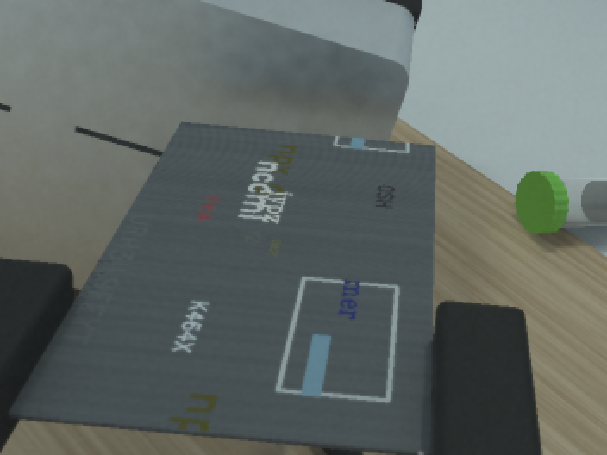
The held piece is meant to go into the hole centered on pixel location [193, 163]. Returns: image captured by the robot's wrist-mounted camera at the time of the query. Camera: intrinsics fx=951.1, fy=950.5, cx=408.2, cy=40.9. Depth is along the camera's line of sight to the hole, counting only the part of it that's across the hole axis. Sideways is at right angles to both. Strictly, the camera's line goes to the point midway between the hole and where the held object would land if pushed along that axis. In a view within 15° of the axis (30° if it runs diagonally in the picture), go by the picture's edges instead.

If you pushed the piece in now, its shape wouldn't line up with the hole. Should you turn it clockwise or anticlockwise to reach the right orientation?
Turn it clockwise.
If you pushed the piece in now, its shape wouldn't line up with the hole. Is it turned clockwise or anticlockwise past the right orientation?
It's turned anticlockwise past it.
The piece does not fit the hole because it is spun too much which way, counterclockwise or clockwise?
counterclockwise
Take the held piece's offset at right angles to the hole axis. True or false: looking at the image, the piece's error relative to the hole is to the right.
True
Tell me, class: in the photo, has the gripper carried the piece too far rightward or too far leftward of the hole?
It has carried it too far rightward.
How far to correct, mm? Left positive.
21 mm
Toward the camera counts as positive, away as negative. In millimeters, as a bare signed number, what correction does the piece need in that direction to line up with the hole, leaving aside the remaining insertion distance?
-22
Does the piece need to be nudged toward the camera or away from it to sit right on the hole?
Away from it
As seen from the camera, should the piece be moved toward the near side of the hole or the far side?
far
